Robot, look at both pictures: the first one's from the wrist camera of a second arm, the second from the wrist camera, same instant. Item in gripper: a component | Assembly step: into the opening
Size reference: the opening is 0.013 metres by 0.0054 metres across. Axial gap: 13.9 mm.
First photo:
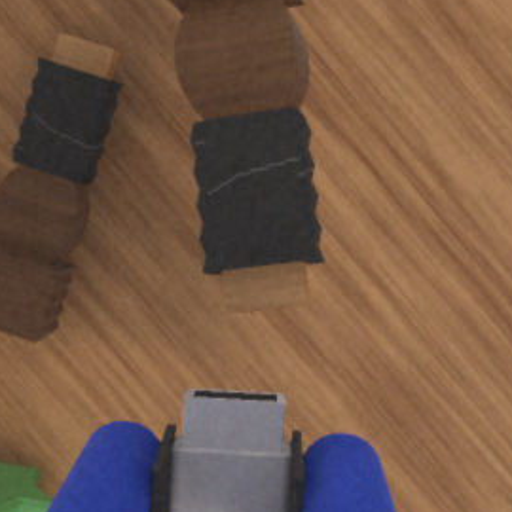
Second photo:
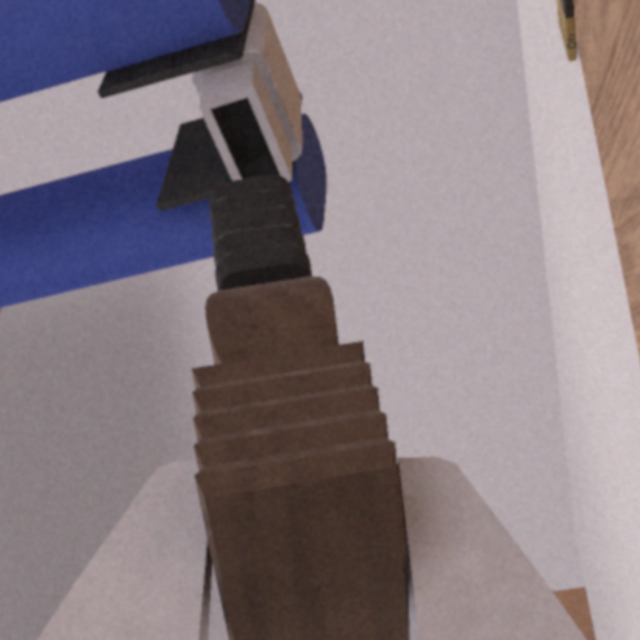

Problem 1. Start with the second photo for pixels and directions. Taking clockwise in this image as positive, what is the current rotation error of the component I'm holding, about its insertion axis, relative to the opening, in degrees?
+13°
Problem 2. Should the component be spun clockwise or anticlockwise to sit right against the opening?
anticlockwise
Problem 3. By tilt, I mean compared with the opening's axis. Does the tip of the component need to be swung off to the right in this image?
Yes.
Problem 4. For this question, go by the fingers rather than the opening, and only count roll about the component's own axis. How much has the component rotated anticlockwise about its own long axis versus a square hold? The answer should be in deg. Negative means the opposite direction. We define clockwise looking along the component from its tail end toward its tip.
6
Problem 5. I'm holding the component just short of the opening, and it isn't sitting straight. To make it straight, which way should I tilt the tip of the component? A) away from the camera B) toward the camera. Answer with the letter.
B
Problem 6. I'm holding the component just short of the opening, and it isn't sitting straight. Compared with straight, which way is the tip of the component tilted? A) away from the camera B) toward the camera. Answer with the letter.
A
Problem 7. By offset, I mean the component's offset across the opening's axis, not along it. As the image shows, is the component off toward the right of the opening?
Yes
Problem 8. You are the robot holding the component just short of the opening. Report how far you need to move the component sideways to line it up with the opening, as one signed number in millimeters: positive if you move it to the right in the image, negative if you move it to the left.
-2 mm
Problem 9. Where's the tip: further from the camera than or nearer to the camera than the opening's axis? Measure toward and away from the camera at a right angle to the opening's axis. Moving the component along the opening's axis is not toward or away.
Further
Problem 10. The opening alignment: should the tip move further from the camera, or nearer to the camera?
Nearer
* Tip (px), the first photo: (268, 309)
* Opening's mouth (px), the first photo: (235, 395)
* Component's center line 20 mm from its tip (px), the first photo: (255, 182)
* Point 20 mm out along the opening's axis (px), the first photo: (242, 268)
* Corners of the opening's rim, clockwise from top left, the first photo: (195, 390), (276, 394), (276, 401), (192, 396)
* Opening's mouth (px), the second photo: (246, 143)
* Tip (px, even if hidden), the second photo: (255, 226)
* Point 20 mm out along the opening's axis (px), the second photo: (241, 226)
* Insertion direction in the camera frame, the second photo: [-0.02, -0.63, 0.78]
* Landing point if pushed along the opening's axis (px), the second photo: (257, 169)
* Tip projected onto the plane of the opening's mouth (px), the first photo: (263, 397)
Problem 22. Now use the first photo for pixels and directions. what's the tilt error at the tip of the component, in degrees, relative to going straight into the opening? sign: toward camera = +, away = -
+9°
